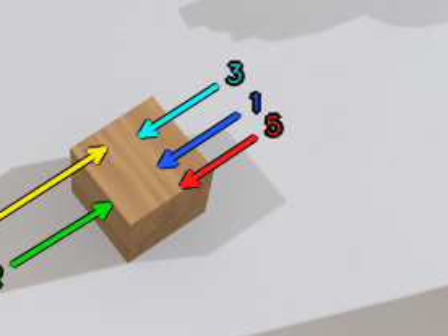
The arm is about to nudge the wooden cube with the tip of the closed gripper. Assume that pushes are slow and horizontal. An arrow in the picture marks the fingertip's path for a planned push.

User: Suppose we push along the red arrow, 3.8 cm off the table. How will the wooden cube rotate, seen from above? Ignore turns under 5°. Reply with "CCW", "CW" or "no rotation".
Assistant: CW
